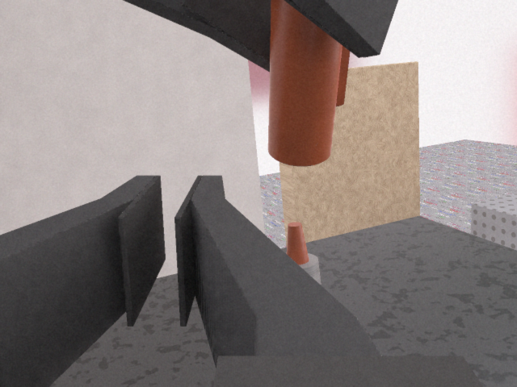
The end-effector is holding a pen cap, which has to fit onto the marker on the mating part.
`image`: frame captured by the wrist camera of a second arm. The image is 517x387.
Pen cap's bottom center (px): [299, 151]
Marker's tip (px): [294, 224]
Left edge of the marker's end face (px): [287, 224]
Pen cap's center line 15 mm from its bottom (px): [303, 91]
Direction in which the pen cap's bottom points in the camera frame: [-0.01, 0.83, 0.56]
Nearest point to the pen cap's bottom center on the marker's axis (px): [288, 153]
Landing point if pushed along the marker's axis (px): [304, 220]
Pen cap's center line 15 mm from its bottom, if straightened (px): [294, 87]

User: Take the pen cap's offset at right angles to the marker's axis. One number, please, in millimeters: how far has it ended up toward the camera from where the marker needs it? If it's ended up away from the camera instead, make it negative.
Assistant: -2.1 mm

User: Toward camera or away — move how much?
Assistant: 2.1 mm toward the camera.

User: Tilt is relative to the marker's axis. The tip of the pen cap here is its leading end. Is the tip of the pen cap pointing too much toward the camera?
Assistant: No

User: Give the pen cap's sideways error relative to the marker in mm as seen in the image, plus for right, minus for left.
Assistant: +2.5 mm

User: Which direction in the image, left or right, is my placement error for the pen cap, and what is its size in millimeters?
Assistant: Right, 2.5 mm

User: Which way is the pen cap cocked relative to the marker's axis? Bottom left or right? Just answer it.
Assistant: Left

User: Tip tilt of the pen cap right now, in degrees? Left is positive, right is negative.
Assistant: +7°
